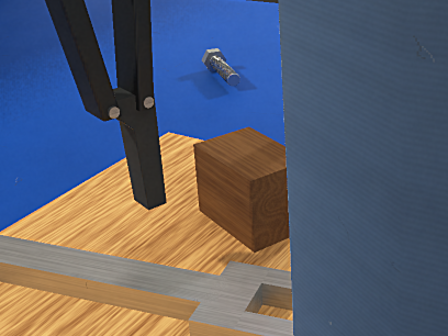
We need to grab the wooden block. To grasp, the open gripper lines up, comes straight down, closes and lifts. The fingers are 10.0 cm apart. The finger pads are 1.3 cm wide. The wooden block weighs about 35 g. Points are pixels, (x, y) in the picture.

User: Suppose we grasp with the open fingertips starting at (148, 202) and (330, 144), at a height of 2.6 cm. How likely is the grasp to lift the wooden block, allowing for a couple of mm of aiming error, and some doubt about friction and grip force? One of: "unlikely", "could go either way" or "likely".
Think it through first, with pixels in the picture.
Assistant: Way in: clear.
The fingers overlap it by 1.0 cm from their tips.
Width at the pads: 3.2 cm
Once gripped, the pads press on it head-on.
Weight: about 35 g
Center of mass: (251, 186), 0.1 cm horizontally from the middle of where it's gripped
The pads can hold that.
Answer: likely
